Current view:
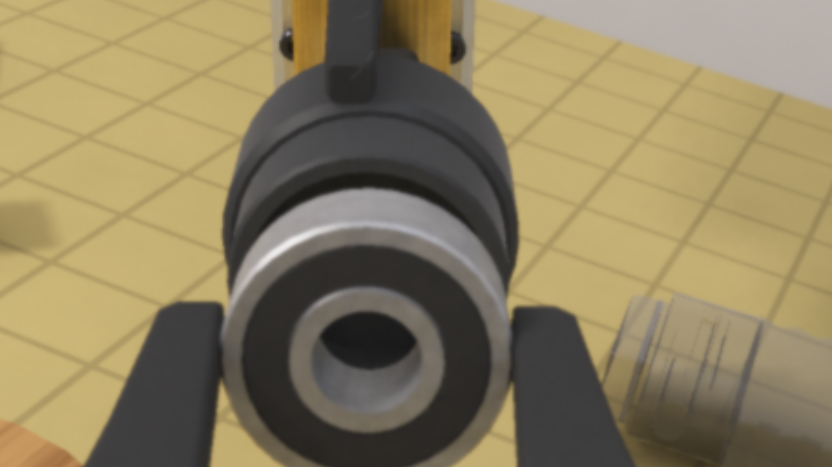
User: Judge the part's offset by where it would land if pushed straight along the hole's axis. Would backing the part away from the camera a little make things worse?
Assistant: No
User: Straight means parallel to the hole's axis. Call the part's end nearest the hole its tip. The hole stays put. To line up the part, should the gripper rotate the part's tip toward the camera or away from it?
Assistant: Rotate the tip 6° toward the camera.
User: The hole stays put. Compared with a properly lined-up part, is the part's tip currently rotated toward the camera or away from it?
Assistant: The tip is rotated 6° away from the camera.
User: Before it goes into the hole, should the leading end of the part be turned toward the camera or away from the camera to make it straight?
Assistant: toward
